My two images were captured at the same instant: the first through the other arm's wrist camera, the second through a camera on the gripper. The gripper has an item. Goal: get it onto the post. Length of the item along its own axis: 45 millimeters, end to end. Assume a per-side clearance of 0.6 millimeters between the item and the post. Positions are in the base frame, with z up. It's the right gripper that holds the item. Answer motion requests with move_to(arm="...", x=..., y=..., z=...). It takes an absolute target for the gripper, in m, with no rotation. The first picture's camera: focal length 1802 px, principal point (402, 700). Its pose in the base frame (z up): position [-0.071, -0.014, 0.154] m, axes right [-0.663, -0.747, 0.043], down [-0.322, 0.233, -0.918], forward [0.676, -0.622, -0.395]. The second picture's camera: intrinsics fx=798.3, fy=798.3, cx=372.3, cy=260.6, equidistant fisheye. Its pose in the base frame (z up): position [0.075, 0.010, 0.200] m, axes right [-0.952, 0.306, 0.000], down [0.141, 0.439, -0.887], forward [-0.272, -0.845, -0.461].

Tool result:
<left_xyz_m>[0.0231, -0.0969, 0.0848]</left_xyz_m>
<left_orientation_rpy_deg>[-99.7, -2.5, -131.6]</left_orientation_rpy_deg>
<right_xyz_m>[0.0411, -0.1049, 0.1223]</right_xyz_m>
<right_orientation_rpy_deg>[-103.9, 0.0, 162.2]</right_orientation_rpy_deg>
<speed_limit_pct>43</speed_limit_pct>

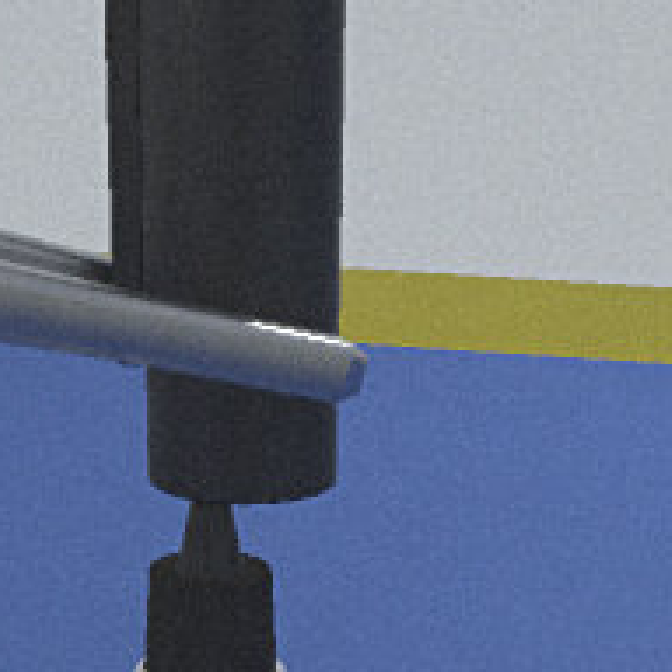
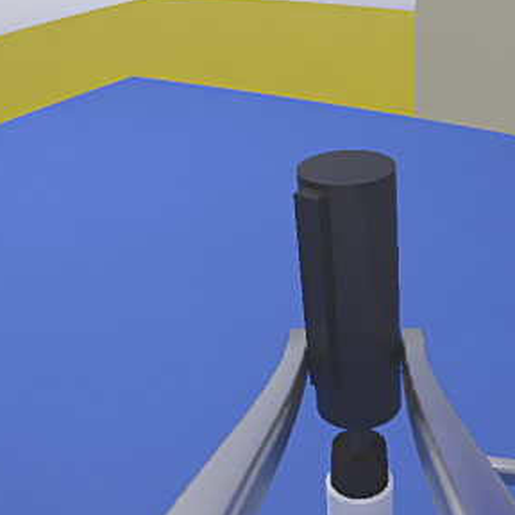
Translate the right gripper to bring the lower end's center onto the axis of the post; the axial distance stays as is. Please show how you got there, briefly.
Now at [0.0411, -0.1049, 0.1223]
Move by [0.0009, 0.0026, 0.0000]
x: 0.0411 + 0.0009 = 0.0420
y: -0.1049 + 0.0026 = -0.1023
z: 0.1223 + 0.0000 = 0.1223
So: move_to(arm="right", x=0.0420, y=-0.1023, z=0.1223)
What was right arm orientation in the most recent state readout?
[-103.9, 0.0, 162.2]
